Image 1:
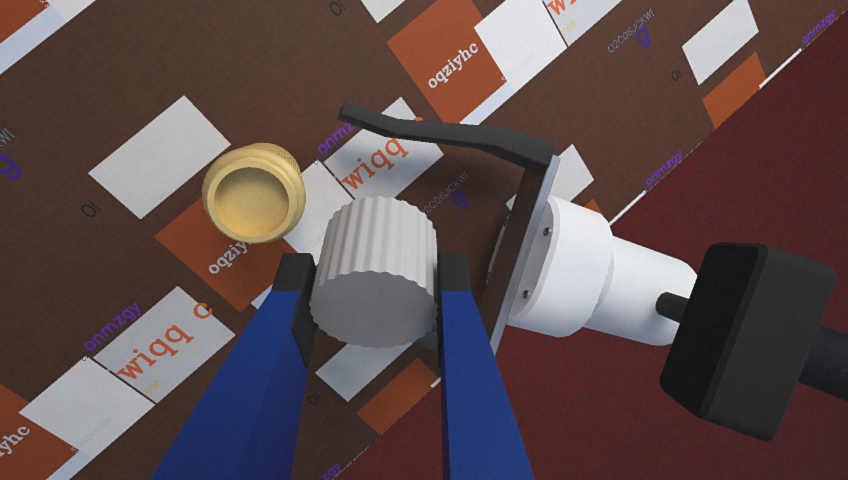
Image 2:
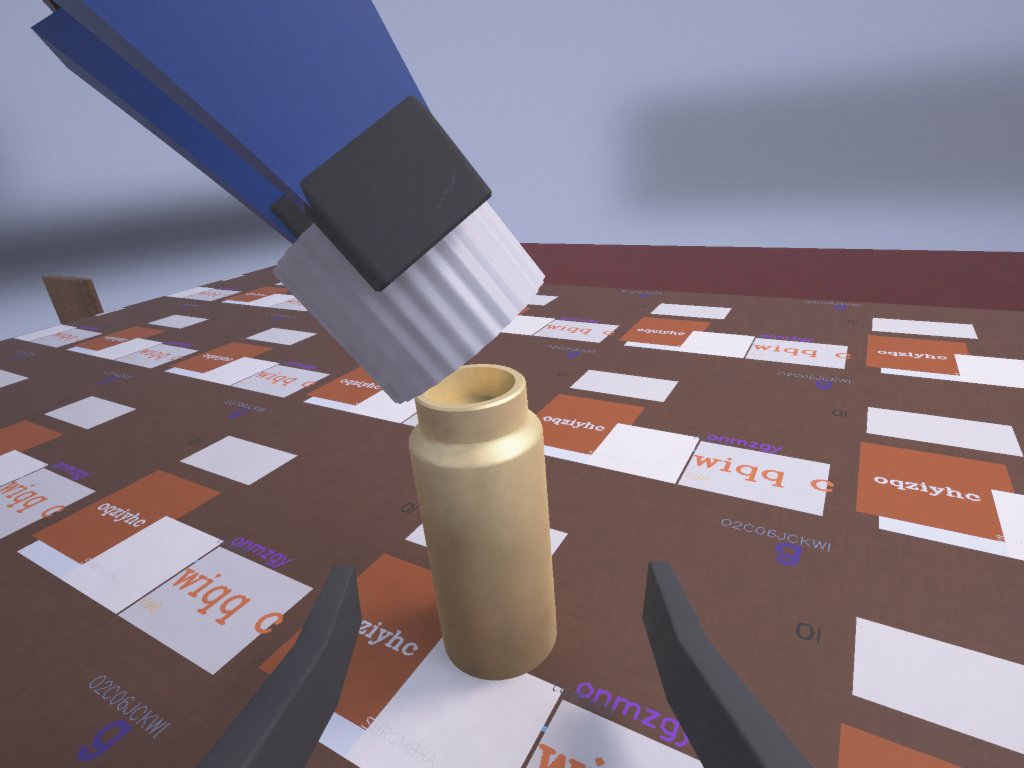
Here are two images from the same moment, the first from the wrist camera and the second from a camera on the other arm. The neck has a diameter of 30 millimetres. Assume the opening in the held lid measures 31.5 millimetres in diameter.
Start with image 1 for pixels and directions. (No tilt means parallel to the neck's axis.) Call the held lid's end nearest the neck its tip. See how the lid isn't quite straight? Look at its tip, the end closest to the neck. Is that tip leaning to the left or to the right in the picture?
Right
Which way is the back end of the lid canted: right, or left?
It's canted left.
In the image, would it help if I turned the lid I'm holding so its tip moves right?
No
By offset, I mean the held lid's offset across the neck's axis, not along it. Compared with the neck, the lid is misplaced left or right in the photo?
Right
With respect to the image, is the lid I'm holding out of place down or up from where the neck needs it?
down
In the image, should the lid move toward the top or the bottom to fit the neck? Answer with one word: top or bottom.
top
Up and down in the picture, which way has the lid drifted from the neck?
Down
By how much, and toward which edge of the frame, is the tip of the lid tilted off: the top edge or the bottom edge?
30° toward the top edge
